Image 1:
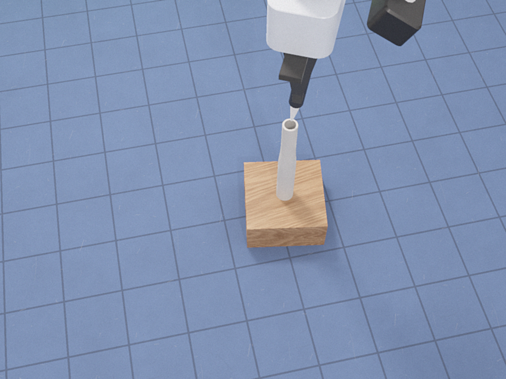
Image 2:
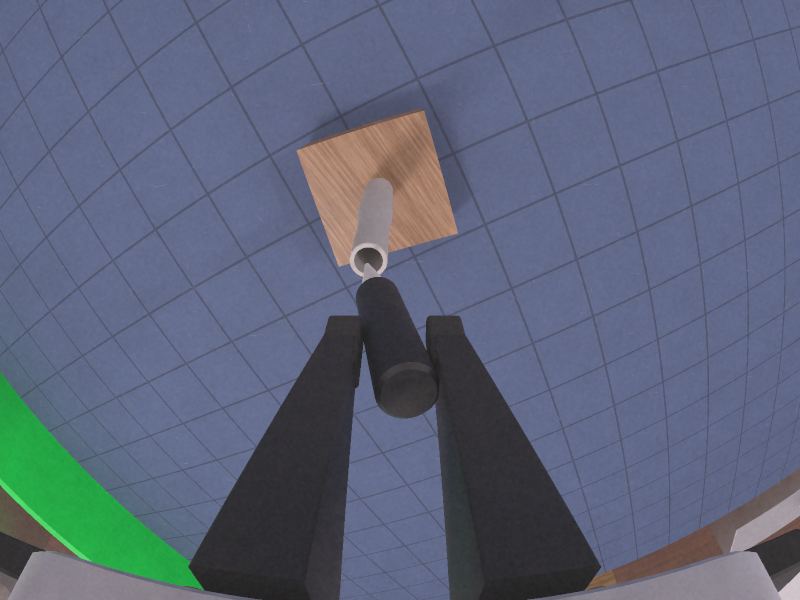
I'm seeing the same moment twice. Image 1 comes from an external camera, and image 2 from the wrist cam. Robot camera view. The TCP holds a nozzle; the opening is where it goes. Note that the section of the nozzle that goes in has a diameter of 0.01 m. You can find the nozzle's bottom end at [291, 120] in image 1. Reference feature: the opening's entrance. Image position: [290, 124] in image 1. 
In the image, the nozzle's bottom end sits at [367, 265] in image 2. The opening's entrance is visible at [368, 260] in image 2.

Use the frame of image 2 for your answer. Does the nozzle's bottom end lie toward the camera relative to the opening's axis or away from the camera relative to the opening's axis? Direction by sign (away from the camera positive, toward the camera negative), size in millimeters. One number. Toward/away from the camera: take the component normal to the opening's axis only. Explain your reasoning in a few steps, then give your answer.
Image 2: leading end at [367, 265], opening at [368, 260]
Image 1: leading end at [291, 120], opening at [290, 124]
Let g be the gap along the axis, d the offset away from image 2's camera, and s the offset to the right in image 2
s ≈ -0.2 mm
In image 2 it looks 1.8 mm out along the axis: 0.37 g + 0.93 d = 1.8
In image 1 it looks 4.2 mm out along the axis: 0.61 g + 0.24 d - 0.75 s = 4.2
Solving: g = 7.0 mm, d = -0.8 mm
Answer: -0.8
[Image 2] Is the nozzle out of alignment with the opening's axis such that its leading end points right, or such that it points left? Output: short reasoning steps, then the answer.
Leading end at [367, 265]
50 mm back along its center line: [384, 319]
If it were straight, that would be at [356, 337]
The difference has a component of 25.1 px right
At about 3.81 px/mm, that's 25.1 / 3.81 = 6.6 mm
Its back end leans asin(6.6 / 50) = 8° that way, so its leading end points left
Answer: Left
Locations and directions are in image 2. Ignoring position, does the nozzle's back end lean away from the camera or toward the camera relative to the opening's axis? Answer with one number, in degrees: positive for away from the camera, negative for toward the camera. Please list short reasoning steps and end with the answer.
If it were straight, the nozzle would be seen about 23° from end-on
It's seen about 17° from end-on
Its back end leans 23 - 17 = 6° toward the camera, so its leading end points away from the camera
Answer: -6
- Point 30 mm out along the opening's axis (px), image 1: [291, 103]
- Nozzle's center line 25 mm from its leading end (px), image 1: [294, 106]
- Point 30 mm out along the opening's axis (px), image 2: [363, 295]
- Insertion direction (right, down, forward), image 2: [0.00, -0.44, 0.90]
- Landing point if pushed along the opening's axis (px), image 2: [368, 258]
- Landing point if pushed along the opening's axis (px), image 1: [291, 124]
